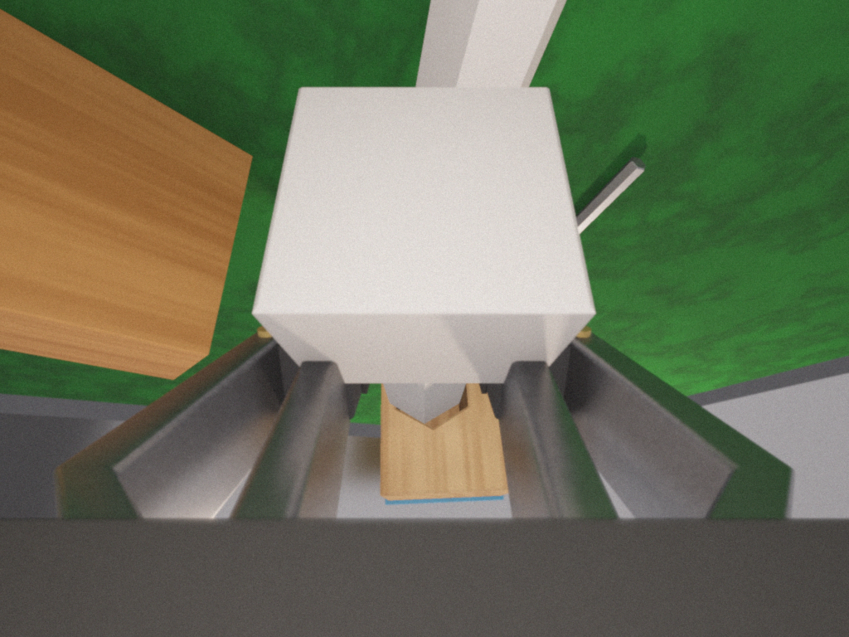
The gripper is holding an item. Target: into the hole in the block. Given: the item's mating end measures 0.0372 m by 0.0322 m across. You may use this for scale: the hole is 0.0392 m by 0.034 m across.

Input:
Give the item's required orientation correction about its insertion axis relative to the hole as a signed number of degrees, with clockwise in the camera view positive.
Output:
-2°
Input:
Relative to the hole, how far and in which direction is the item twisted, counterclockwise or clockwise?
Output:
It's twisted 2° clockwise.
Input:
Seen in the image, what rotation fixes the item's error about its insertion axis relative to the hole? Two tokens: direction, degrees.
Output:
anticlockwise 2
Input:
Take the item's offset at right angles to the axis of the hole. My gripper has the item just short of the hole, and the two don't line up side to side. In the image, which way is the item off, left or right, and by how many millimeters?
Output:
Left, 3.4 mm
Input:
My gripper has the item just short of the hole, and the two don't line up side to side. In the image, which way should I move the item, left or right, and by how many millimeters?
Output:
Right, 3.4 mm
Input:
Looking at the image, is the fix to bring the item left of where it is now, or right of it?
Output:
The fix is to bring it right.
